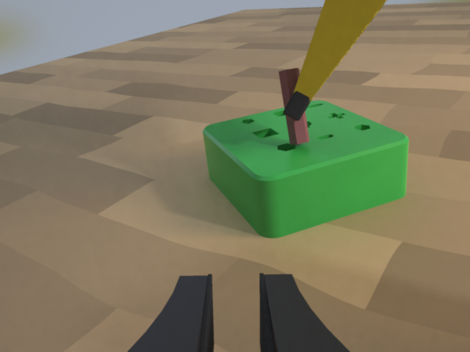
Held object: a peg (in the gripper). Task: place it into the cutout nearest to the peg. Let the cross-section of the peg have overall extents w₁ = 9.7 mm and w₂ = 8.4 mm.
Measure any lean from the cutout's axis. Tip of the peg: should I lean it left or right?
Left.
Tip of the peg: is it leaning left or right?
Right.
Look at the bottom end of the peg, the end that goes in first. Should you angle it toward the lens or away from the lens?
away
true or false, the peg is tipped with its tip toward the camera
true
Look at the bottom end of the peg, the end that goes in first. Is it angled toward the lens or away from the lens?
toward
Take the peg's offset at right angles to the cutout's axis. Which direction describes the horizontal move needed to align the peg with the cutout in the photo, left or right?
Left
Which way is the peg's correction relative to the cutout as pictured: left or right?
Left
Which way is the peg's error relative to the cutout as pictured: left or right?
Right
